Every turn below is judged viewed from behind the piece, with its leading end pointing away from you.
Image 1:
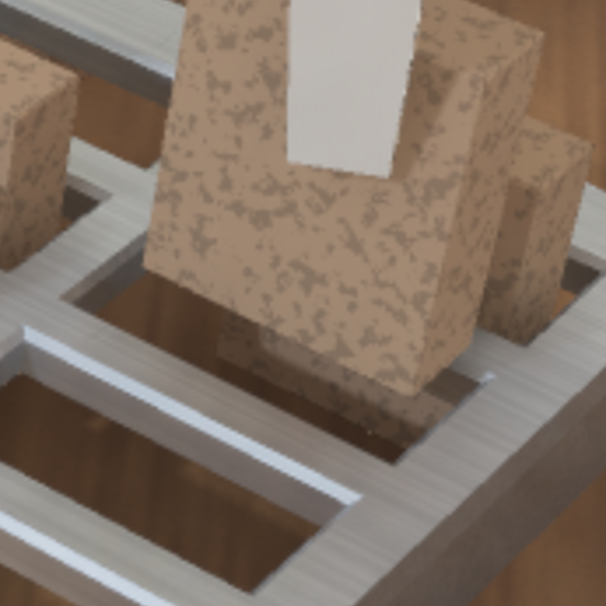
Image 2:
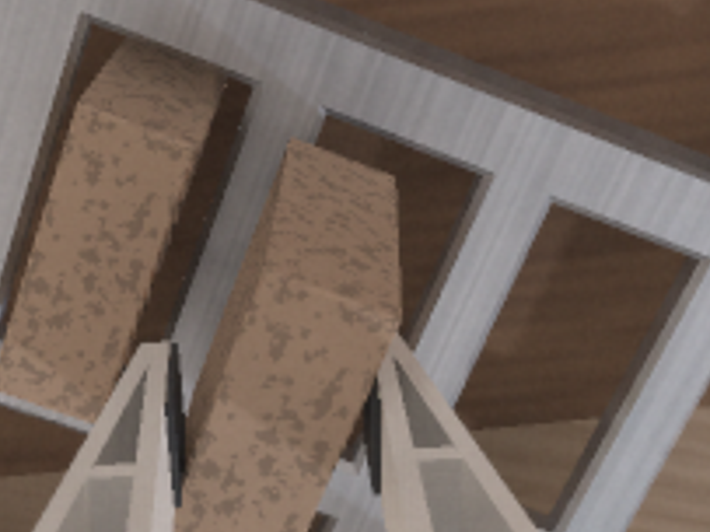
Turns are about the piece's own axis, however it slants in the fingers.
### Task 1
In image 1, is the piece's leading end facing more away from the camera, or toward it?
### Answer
away

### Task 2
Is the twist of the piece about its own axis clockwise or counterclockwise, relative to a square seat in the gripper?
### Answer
clockwise
